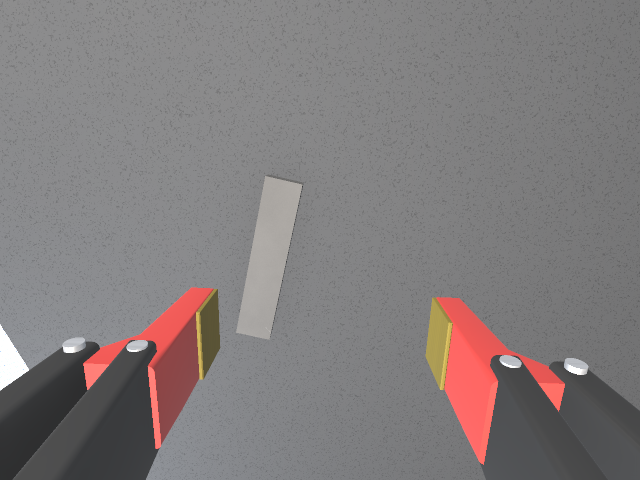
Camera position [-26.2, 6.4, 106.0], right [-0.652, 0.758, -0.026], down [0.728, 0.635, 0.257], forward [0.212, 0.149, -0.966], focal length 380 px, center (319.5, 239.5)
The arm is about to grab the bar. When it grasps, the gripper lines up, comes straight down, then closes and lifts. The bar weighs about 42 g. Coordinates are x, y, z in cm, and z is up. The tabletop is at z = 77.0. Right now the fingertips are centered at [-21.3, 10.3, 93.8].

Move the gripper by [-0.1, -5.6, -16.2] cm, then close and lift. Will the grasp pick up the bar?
Yes
